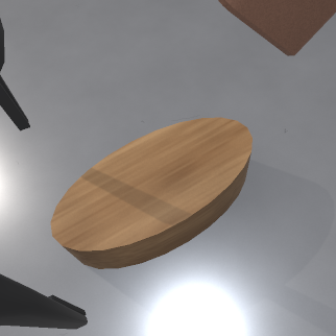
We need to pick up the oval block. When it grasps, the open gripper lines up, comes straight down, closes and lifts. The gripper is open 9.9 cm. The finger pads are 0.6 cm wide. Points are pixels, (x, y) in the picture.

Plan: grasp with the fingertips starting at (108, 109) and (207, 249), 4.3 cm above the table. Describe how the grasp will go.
The fingers miss it, and close on air.
